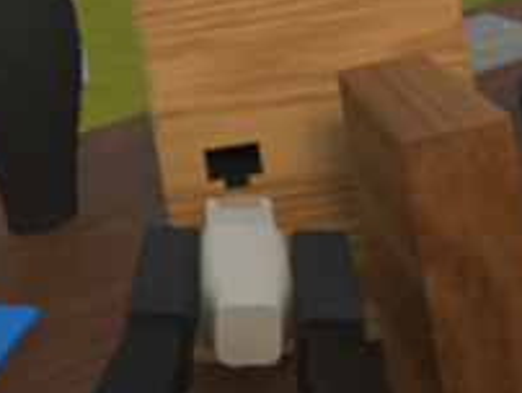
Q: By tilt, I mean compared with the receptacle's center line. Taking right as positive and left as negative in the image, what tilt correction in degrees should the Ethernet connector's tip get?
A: 3°
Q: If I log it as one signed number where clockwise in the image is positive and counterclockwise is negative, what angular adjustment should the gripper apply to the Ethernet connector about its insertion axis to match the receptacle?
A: -10°
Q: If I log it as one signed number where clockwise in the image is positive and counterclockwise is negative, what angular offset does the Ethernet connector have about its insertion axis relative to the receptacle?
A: 10°
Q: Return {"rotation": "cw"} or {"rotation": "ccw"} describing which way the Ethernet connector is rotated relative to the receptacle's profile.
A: {"rotation": "cw"}
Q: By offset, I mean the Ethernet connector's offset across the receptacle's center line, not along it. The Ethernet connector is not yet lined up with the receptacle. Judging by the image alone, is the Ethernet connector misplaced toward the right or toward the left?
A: Toward the right
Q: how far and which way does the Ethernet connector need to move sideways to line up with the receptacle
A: 1 mm left
